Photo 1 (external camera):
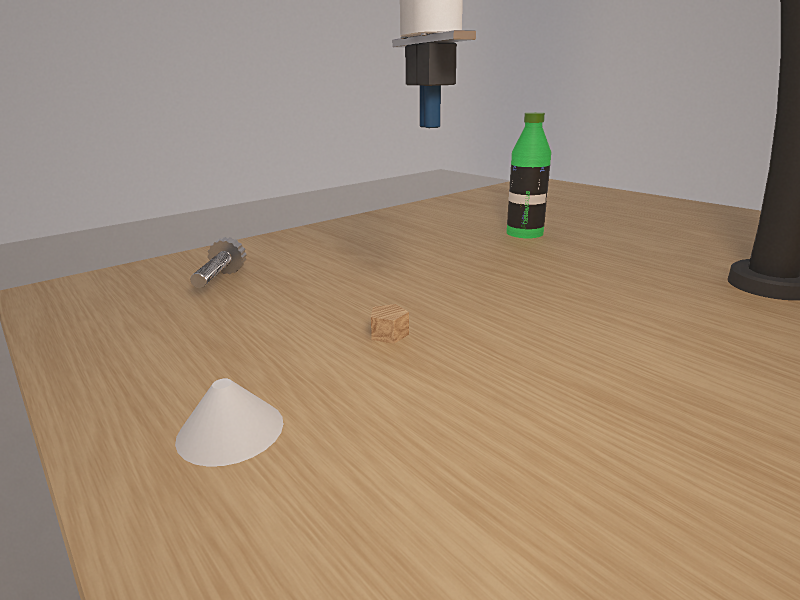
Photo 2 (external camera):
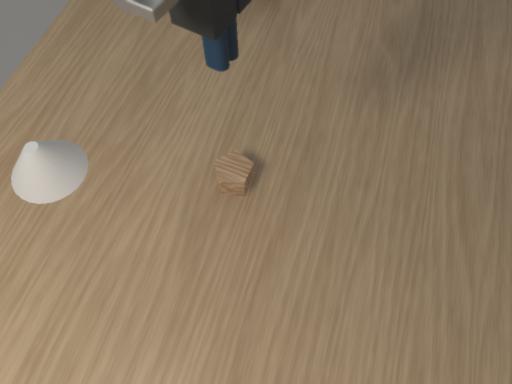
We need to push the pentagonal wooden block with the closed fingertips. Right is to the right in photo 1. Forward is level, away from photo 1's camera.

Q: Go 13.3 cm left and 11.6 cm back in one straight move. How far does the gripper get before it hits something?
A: All the way
